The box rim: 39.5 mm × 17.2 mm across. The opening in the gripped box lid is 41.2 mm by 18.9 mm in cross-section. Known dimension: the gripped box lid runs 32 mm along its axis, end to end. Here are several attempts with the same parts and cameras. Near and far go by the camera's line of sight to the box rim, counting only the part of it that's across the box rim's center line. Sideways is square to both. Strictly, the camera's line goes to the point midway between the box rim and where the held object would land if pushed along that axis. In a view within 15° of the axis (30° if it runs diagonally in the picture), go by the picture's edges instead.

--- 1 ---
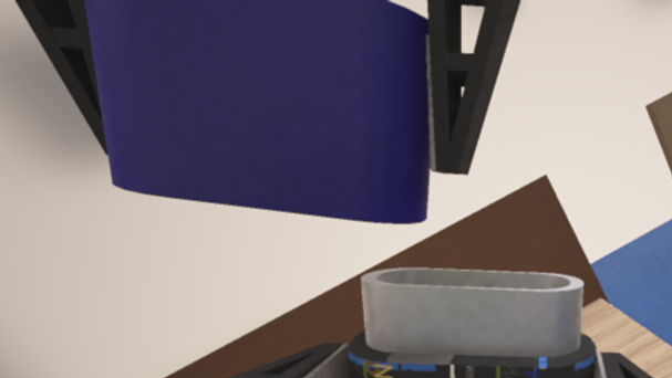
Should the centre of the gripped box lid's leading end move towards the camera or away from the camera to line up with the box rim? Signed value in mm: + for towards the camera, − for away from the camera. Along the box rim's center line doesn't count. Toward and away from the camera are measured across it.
13
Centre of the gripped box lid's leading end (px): (290, 202)
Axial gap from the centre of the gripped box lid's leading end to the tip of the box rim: 12 mm

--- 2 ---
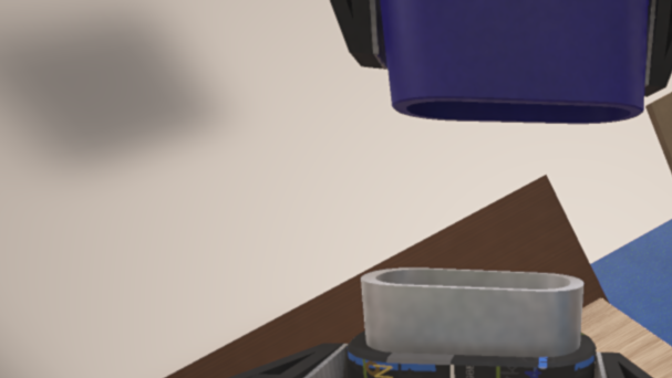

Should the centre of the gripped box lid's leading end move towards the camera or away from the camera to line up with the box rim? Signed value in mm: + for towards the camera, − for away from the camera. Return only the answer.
9
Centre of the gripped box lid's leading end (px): (522, 113)
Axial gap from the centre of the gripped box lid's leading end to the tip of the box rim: 30 mm

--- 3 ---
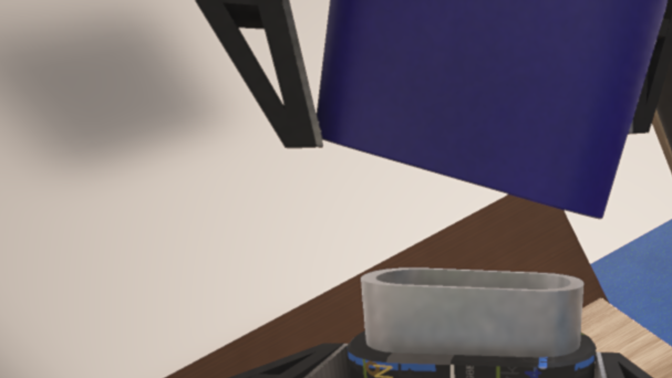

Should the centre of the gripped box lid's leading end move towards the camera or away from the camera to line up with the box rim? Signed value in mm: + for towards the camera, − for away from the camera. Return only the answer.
-4
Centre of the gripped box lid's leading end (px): (467, 180)
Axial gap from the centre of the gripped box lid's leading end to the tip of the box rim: 17 mm

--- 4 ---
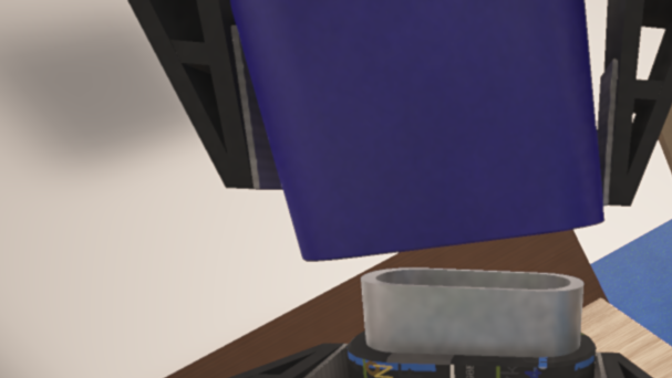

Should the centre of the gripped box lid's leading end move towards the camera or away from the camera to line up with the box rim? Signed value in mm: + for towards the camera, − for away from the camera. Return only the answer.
-8
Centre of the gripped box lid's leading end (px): (461, 238)
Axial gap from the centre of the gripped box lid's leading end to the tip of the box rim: 8 mm

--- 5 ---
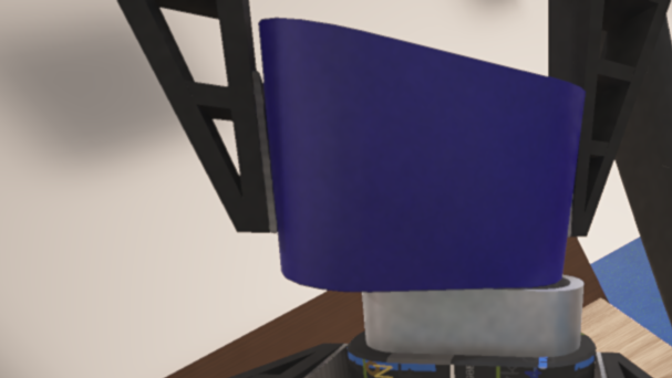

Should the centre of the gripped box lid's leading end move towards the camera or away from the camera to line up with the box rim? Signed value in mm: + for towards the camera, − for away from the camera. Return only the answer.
-2
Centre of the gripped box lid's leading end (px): (437, 270)
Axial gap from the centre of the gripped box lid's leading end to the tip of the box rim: 2 mm

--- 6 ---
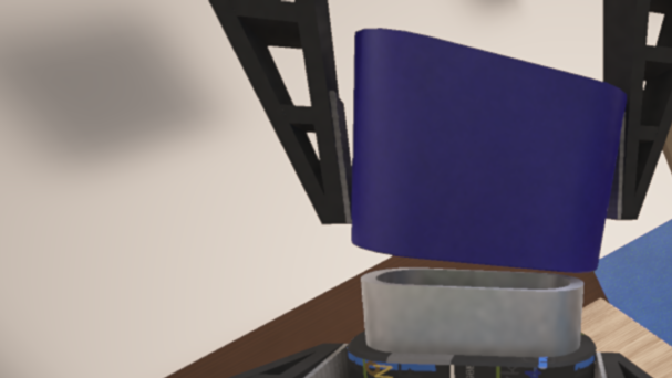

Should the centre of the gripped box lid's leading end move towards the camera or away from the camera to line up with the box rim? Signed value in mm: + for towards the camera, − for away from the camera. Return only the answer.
5
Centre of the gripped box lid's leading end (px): (483, 254)
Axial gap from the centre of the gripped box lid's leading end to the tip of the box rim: 4 mm

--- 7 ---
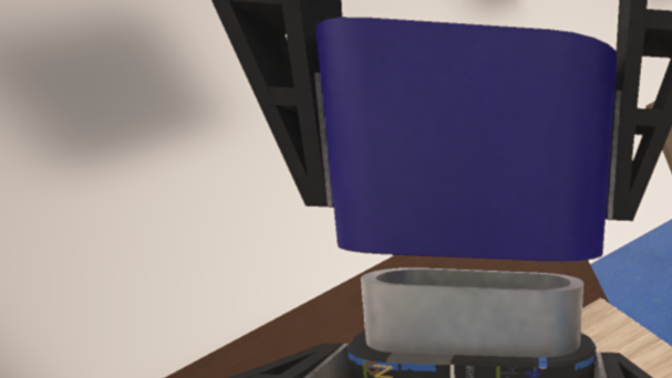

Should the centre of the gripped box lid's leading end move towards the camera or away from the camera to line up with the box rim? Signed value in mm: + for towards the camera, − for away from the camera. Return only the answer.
0
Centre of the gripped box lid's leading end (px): (475, 248)
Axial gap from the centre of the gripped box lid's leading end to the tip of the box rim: 5 mm

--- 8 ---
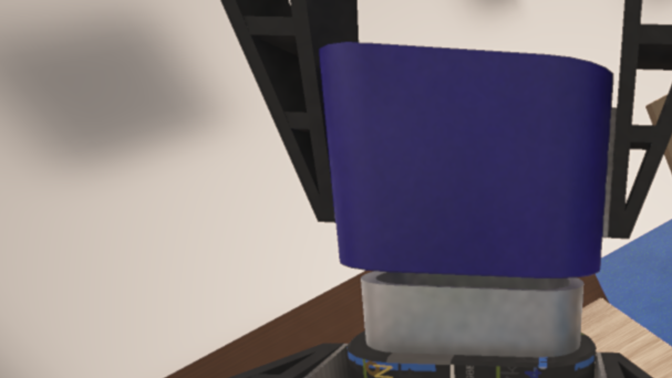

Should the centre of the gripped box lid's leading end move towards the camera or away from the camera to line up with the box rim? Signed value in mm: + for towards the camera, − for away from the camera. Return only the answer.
1
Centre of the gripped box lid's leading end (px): (475, 263)
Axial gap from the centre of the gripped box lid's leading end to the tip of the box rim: 3 mm
